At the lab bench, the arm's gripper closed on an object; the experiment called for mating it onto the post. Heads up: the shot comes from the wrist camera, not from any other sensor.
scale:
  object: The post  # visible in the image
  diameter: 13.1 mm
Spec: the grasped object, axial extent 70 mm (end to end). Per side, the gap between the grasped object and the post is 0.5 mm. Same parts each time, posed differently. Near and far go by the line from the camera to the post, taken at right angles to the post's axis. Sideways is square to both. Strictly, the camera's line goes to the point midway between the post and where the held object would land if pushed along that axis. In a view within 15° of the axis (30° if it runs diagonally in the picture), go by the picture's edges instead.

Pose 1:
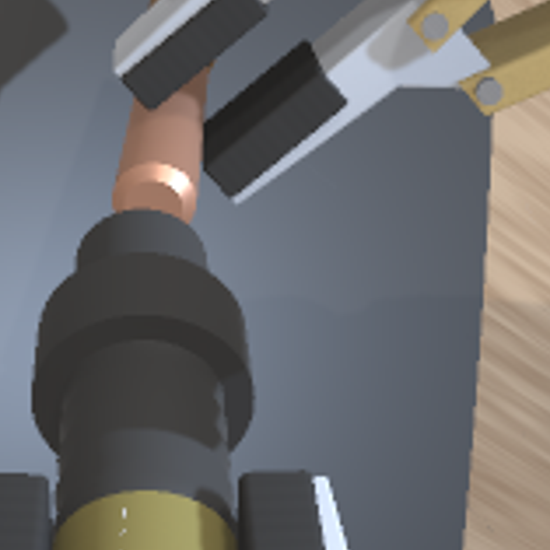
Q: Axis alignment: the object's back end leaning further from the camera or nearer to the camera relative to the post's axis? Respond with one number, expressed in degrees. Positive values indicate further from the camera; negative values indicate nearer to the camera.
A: 2
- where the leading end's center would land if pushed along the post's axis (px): (147, 222)
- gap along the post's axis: 13 mm

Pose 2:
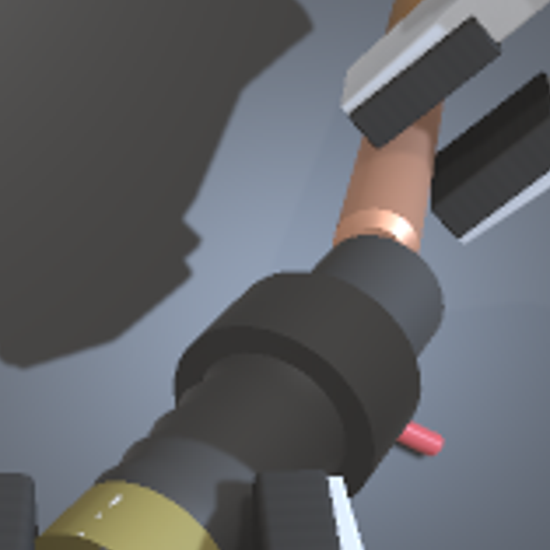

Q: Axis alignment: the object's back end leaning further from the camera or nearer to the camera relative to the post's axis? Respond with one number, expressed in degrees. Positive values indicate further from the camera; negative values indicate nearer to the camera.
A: 2
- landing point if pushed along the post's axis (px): (391, 247)
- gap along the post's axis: 12 mm

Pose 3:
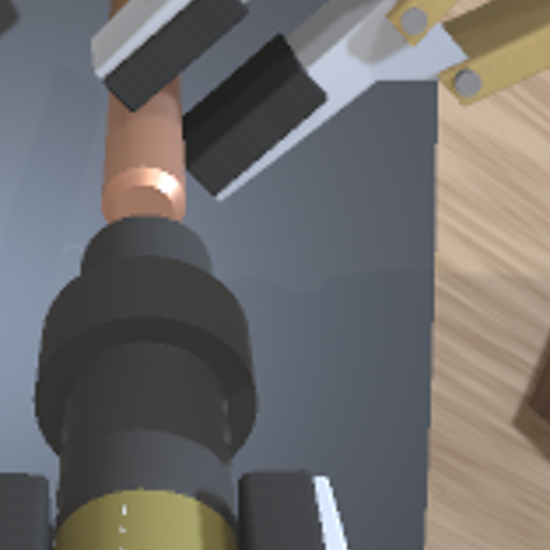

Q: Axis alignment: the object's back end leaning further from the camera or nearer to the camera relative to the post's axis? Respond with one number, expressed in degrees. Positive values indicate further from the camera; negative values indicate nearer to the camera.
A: 0
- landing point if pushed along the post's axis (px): (146, 227)
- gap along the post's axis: 13 mm

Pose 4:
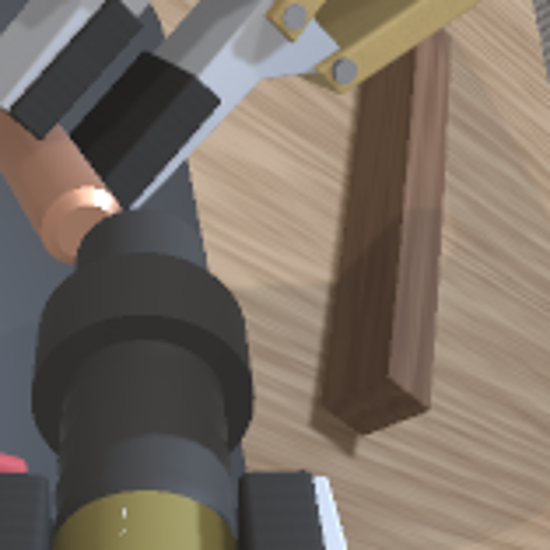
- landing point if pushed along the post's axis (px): (116, 229)
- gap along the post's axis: 12 mm

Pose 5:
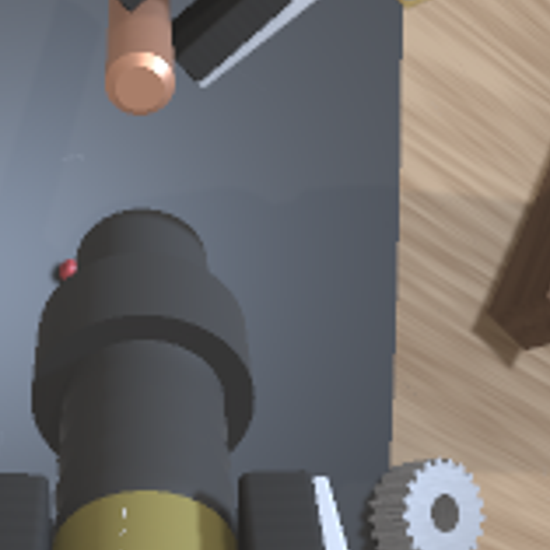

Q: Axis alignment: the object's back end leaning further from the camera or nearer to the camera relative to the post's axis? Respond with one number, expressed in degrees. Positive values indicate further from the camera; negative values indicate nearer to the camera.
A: 0
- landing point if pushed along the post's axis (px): (139, 88)
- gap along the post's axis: 60 mm
